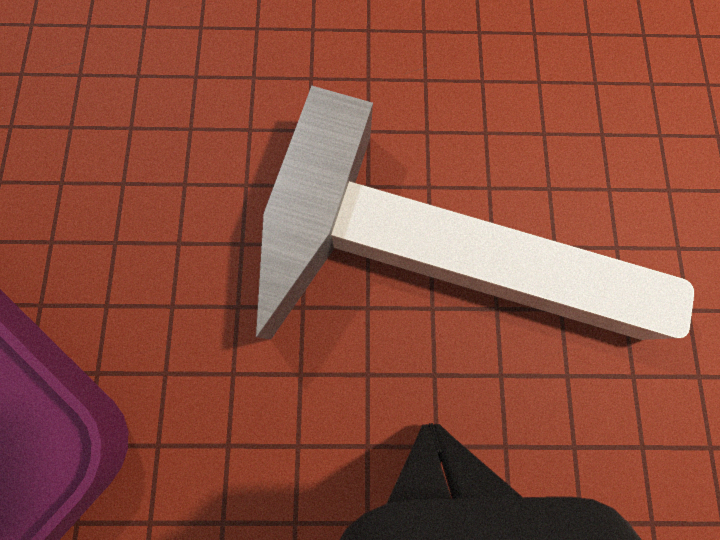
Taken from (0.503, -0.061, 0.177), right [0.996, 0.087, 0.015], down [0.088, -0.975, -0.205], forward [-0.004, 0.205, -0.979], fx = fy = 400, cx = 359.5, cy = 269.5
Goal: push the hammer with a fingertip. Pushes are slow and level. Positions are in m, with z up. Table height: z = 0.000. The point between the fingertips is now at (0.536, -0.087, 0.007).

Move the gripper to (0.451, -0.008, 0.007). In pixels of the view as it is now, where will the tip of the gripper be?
(247, 221)

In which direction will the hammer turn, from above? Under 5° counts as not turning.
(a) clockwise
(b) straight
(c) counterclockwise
a
